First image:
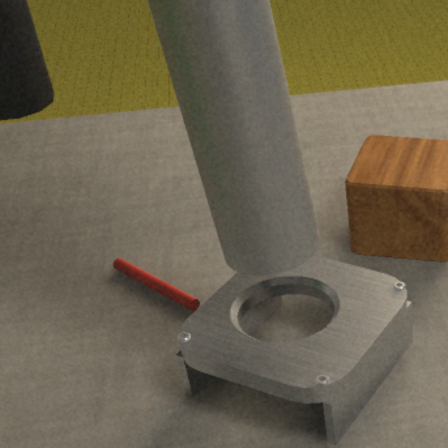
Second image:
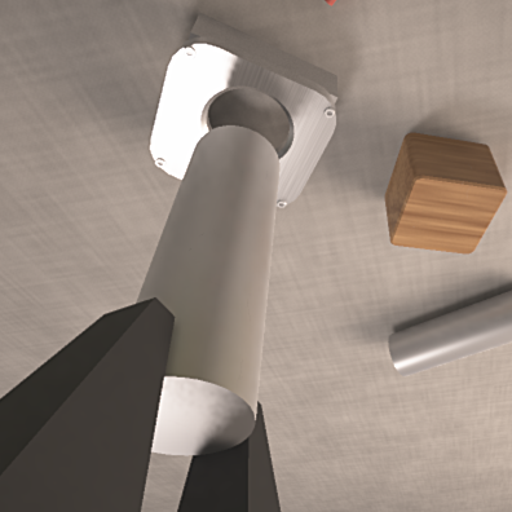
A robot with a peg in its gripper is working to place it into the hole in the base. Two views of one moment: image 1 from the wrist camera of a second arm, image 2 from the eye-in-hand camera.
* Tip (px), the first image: x=272, y=248
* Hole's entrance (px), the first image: x=285, y=307
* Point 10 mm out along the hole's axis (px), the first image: x=281, y=283
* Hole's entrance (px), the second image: x=247, y=129
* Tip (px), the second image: x=236, y=165
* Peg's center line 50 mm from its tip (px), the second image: x=215, y=259
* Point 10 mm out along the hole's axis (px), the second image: x=244, y=143
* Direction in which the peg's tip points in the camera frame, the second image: [-0.06, -0.66, 0.75]
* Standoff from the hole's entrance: 24.7 mm
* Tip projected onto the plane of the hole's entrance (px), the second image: x=244, y=127
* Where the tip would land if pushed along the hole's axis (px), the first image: x=282, y=309

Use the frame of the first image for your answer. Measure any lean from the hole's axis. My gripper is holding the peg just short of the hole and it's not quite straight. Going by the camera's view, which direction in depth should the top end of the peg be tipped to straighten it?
Toward the camera

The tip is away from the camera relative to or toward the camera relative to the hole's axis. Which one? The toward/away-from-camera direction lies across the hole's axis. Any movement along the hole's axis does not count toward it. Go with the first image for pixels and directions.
Toward

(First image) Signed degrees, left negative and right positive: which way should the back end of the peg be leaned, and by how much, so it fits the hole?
+5°
